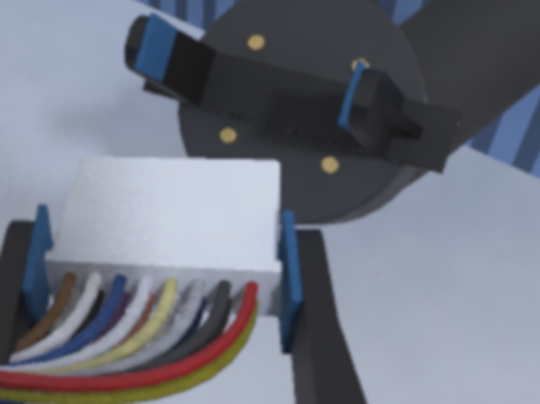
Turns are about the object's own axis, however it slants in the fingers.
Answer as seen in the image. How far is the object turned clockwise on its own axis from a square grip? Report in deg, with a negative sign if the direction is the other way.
-5
